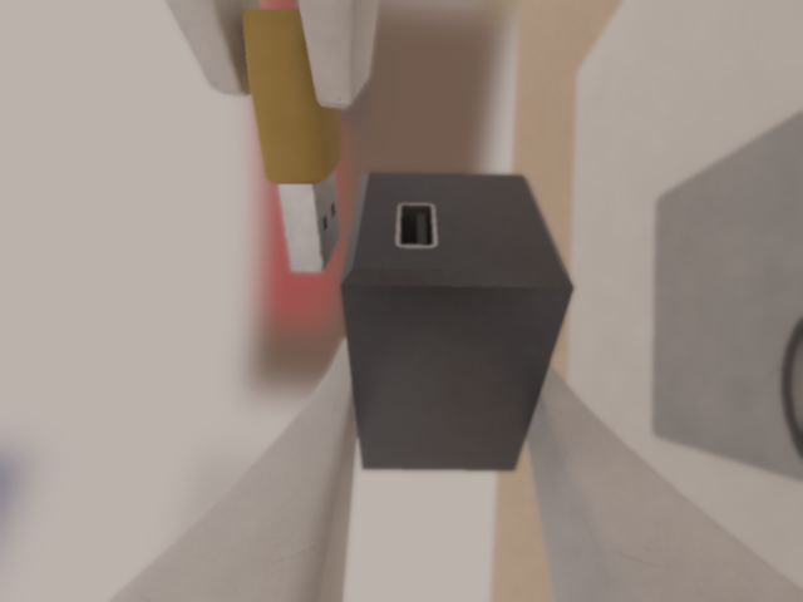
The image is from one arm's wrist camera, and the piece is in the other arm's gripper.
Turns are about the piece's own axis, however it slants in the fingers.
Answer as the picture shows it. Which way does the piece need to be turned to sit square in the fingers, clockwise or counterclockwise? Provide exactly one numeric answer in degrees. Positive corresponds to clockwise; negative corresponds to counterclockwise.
+8

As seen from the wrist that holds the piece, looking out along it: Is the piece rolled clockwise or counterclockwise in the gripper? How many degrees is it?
8 degrees counterclockwise

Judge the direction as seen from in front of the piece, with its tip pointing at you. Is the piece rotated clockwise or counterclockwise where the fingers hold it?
Clockwise

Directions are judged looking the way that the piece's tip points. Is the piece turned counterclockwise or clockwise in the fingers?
Counterclockwise
